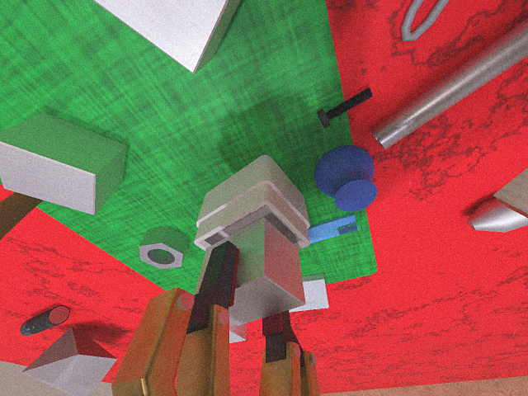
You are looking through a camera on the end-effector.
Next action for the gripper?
It's lined up and straight, so push it straight in.

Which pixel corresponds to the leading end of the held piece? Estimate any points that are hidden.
[251, 247]

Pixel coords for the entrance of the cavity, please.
[252, 243]

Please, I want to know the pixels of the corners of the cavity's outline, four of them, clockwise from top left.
[203, 243], [264, 208], [301, 243], [242, 269]

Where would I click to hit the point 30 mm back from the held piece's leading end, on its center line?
[249, 302]

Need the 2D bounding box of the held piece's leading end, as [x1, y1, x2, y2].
[208, 217, 296, 270]

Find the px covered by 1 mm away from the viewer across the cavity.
1.1

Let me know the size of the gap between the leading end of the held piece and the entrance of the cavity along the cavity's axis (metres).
0.0028 m

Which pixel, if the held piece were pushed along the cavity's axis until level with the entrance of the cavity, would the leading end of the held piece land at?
[252, 243]

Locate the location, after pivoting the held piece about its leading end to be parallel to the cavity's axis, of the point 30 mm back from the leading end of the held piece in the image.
[249, 302]
